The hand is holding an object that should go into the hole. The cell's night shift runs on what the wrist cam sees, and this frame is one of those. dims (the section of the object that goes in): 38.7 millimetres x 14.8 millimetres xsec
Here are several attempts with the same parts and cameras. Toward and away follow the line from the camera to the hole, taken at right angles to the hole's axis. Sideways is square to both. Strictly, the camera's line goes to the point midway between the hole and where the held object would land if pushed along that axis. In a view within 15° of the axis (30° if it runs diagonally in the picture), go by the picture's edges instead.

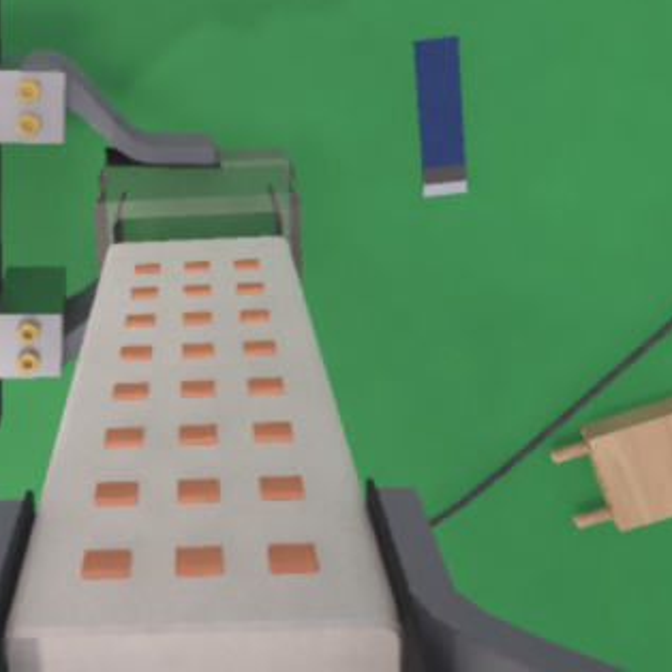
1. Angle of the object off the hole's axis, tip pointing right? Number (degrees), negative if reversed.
0
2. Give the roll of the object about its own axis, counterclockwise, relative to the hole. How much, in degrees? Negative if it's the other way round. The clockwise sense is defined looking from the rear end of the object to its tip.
0
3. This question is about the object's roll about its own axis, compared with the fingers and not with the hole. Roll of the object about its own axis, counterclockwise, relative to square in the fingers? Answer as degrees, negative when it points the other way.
0
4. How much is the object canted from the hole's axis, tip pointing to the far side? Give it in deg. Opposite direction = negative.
0
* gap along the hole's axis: 0.0154 m

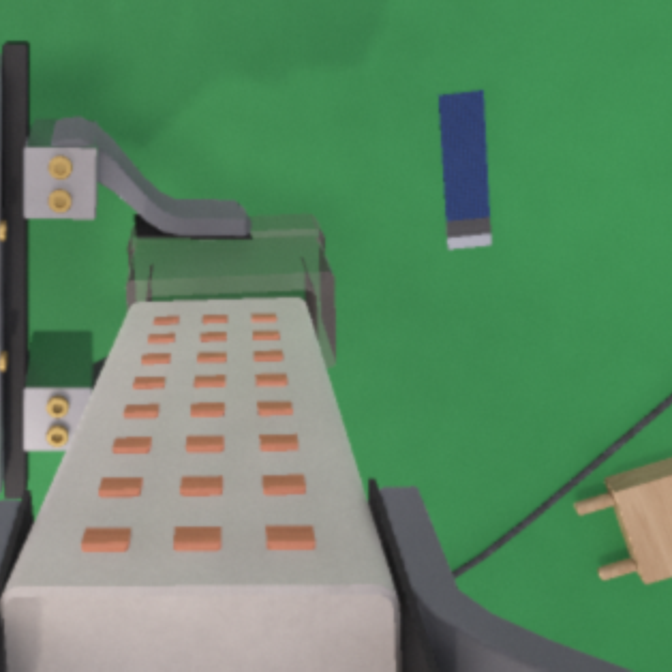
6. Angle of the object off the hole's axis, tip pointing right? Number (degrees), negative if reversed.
2
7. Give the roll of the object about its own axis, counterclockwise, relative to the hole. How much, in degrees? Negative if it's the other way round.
0
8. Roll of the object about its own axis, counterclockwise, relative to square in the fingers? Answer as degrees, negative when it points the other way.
0
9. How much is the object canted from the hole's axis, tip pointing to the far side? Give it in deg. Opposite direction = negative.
9
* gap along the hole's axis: 0.0103 m

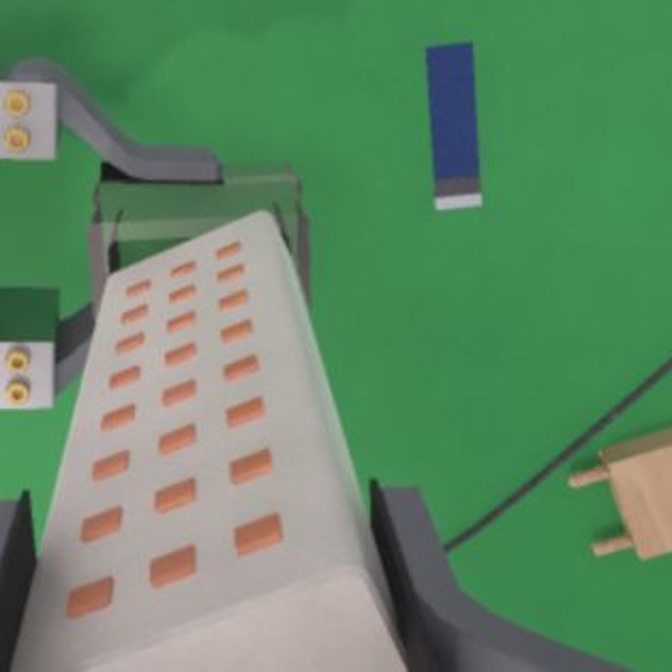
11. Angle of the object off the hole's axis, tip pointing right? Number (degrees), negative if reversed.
0
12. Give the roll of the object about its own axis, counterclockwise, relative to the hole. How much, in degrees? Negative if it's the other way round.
22
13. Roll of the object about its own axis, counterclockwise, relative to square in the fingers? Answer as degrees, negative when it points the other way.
22
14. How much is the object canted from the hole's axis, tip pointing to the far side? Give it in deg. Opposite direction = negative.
0
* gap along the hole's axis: 0.0004 m

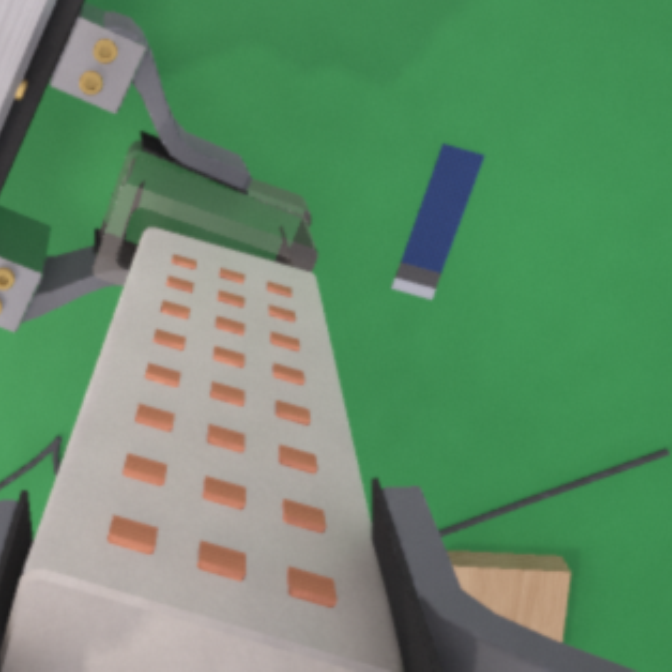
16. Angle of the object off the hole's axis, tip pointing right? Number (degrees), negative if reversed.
2
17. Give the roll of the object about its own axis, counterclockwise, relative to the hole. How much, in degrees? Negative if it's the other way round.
4
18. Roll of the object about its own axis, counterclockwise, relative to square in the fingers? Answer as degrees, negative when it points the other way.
-19
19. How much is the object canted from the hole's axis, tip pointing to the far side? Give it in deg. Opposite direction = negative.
1
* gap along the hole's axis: 0.0122 m

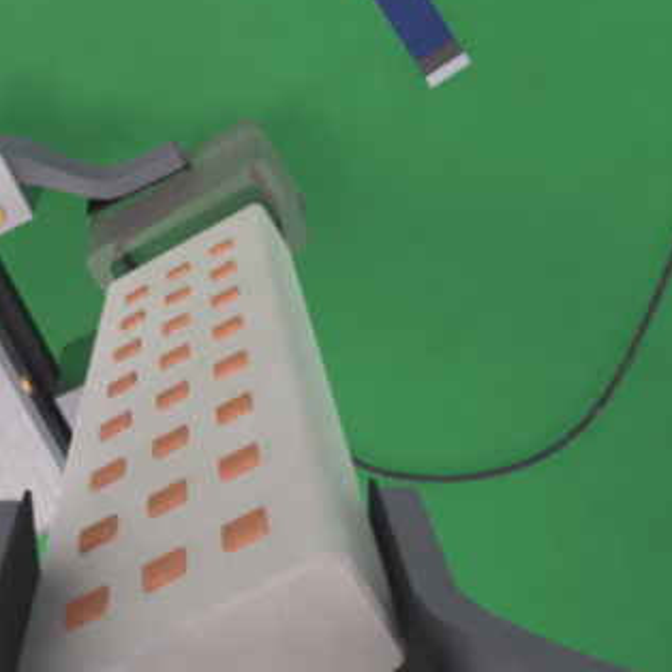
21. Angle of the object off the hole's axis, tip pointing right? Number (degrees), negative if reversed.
0
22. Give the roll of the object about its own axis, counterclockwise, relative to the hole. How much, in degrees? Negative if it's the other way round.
0
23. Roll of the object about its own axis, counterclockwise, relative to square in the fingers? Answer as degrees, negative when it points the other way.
28
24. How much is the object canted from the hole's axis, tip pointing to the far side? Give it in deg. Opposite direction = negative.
0
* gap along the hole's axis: 0.0114 m

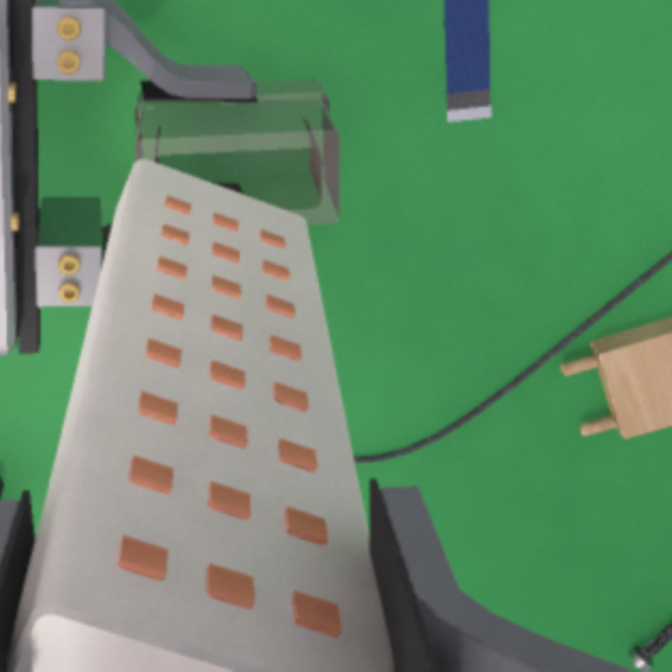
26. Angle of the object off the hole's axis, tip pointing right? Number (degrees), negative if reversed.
2
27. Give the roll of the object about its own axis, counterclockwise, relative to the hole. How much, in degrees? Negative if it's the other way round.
-24
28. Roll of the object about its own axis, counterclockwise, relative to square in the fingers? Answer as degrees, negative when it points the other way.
-24
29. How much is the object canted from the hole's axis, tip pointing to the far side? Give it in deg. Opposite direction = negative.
-2
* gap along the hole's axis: 0.0234 m

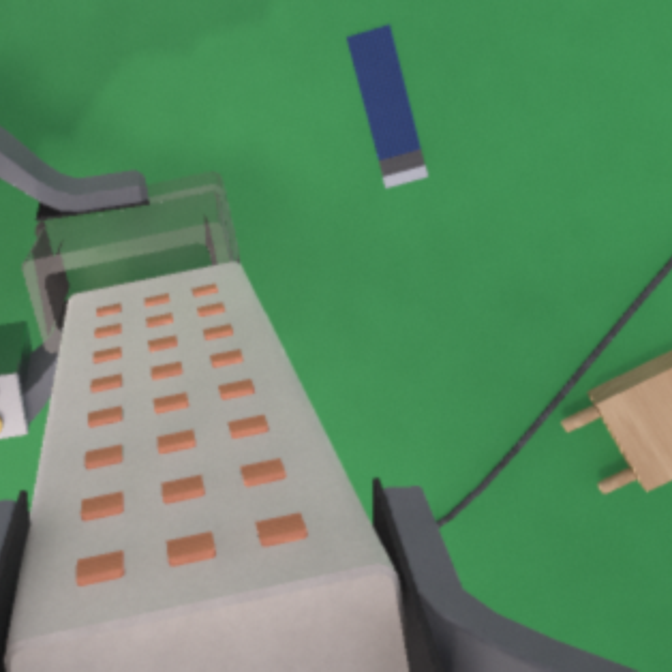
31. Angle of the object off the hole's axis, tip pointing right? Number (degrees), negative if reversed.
-4
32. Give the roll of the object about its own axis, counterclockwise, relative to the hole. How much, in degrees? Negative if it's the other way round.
-2
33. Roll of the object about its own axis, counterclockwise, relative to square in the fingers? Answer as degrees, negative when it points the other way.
8
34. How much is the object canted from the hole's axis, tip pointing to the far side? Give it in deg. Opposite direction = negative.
6
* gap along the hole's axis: 0.0141 m

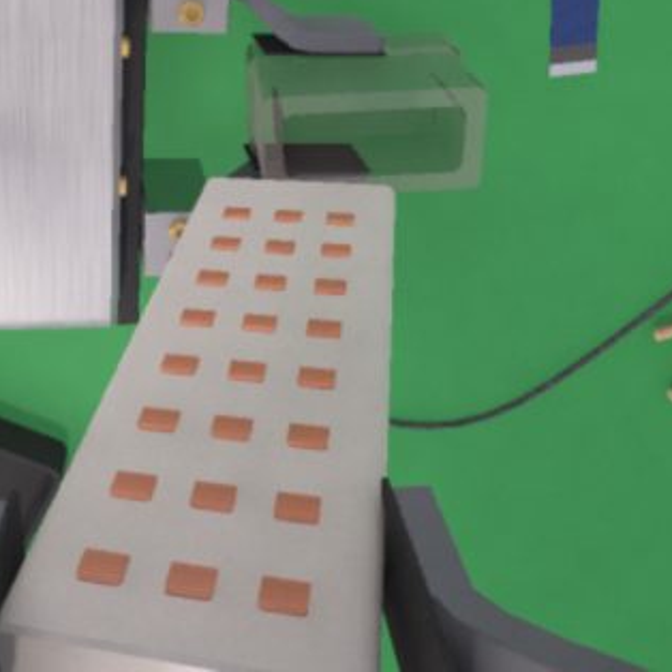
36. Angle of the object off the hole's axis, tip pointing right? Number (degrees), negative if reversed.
12
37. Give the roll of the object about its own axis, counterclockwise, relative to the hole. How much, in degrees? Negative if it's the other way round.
0
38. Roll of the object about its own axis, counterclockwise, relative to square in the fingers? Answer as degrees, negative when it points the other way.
0
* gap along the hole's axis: 0.0144 m
